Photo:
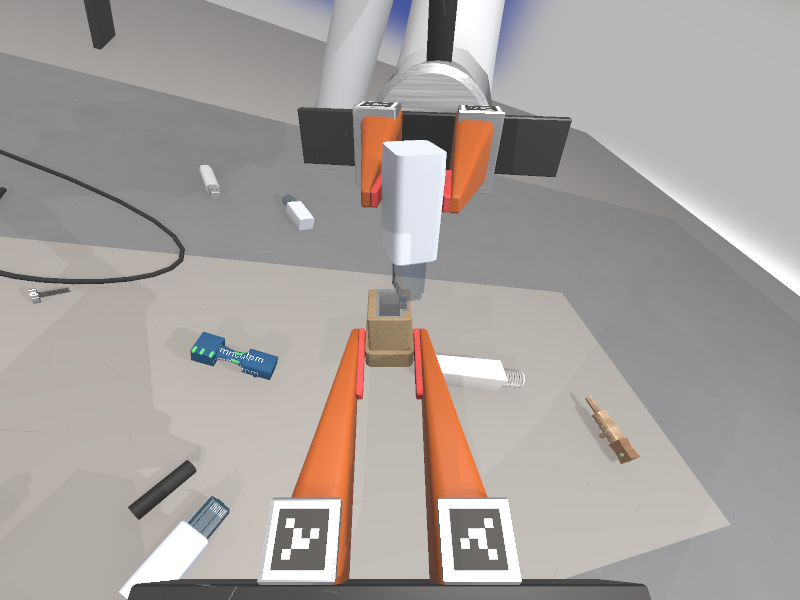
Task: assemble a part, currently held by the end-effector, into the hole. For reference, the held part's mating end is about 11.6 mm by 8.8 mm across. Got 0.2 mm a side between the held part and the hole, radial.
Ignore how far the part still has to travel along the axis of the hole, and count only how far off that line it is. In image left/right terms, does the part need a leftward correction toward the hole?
Yes
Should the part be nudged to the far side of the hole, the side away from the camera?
No
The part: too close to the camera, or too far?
Too far
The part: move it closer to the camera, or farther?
Closer
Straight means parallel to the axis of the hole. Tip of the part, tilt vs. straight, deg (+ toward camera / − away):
8°
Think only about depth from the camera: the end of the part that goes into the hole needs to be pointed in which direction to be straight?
Away from the camera
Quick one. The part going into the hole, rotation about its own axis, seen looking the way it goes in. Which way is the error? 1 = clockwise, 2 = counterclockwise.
2
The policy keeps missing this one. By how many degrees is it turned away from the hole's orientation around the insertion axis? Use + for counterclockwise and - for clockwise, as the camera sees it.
15°
